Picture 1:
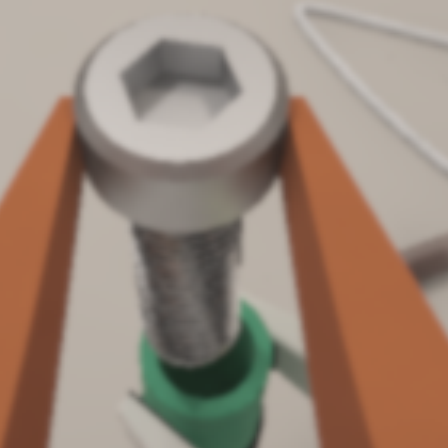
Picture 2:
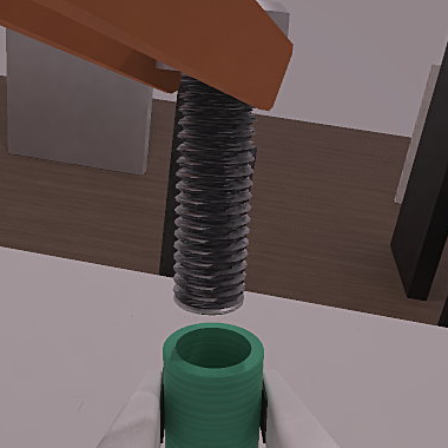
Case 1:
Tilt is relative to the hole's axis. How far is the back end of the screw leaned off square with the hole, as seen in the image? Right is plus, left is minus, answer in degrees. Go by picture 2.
2°
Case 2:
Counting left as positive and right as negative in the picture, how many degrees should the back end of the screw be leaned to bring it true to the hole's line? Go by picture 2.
2°
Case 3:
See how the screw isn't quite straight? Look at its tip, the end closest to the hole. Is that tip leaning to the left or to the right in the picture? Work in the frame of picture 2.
Left
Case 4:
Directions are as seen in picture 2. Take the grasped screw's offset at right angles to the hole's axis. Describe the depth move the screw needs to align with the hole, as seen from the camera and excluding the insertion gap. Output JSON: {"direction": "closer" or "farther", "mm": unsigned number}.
{"direction": "closer", "mm": 3.4}
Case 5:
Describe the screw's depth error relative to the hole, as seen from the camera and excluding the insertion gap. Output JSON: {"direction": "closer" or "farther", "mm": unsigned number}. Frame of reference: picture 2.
{"direction": "farther", "mm": 3.4}
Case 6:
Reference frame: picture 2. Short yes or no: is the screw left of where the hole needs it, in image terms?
Yes
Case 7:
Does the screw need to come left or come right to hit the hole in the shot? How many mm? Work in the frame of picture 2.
Right, 1.6 mm
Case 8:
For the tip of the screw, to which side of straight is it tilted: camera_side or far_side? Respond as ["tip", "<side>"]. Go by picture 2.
["tip", "camera_side"]
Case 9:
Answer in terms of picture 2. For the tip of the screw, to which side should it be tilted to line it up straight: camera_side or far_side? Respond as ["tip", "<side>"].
["tip", "far_side"]
